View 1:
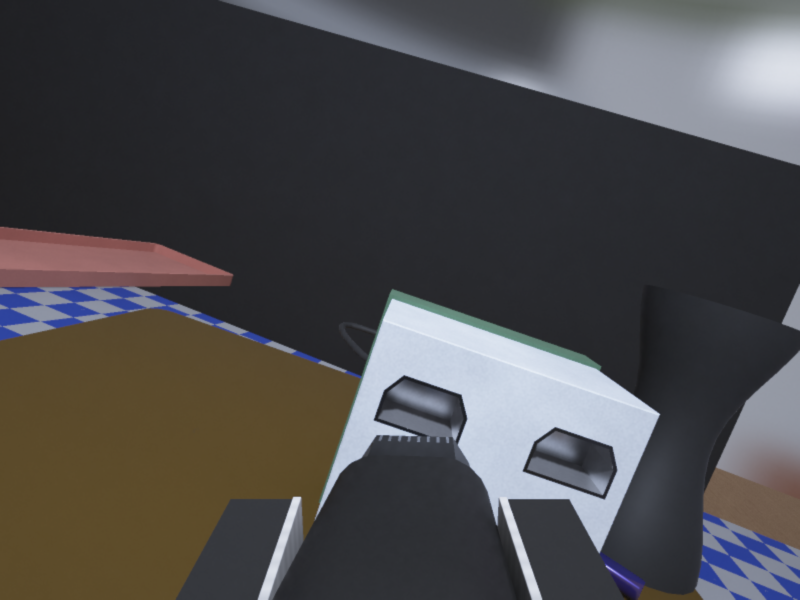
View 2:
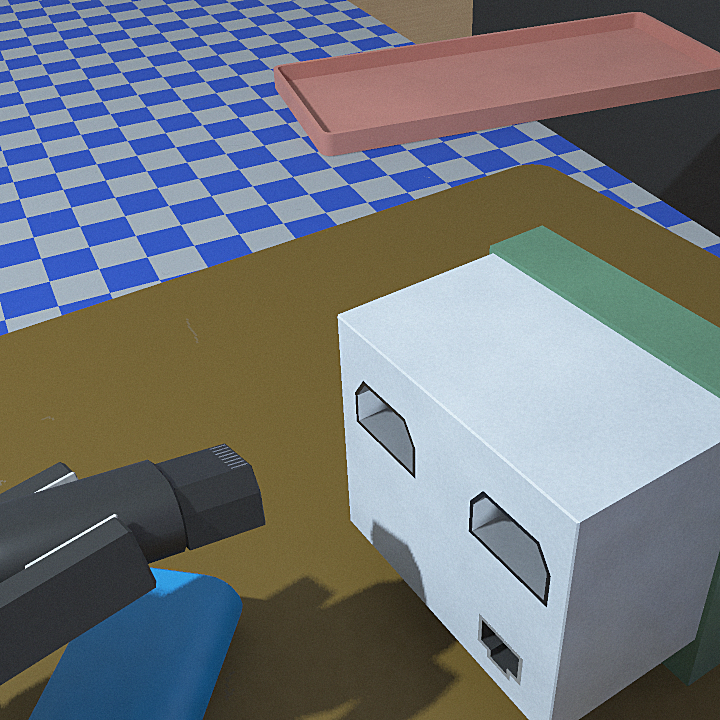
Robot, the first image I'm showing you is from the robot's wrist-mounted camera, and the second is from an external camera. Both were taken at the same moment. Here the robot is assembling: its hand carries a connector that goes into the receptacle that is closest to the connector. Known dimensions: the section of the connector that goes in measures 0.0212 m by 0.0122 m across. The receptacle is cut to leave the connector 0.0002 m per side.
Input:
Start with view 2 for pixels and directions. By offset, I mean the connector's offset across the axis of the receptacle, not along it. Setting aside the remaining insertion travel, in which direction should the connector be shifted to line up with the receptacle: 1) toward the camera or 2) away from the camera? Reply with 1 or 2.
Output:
1
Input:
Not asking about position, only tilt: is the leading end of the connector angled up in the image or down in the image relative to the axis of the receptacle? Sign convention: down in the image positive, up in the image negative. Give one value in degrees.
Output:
7
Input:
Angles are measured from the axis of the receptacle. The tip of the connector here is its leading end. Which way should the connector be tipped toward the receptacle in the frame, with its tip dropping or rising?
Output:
rising
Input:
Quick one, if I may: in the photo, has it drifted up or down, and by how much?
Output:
Up, 1.9 mm
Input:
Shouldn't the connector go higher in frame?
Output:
No
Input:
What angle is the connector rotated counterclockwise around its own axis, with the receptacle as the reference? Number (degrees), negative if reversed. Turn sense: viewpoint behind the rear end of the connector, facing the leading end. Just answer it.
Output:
19
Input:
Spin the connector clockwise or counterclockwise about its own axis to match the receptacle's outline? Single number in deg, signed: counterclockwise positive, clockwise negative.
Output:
-19
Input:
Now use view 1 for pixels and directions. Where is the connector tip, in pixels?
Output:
(414, 466)
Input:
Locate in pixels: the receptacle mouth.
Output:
(423, 409)
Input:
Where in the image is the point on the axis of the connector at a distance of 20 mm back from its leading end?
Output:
(408, 514)
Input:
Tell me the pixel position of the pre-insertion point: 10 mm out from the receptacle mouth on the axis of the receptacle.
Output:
(424, 424)
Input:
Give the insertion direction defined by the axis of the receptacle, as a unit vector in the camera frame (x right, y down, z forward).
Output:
[0.04, -0.12, 0.99]
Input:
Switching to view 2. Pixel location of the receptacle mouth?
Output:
(384, 424)
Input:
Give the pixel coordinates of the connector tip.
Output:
(242, 480)
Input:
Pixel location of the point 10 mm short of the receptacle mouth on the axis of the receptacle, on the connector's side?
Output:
(346, 442)
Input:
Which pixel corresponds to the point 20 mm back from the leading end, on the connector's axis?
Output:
(150, 509)
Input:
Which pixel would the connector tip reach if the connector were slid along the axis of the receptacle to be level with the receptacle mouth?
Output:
(377, 418)
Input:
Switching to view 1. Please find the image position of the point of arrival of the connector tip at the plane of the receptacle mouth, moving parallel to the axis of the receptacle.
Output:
(415, 406)
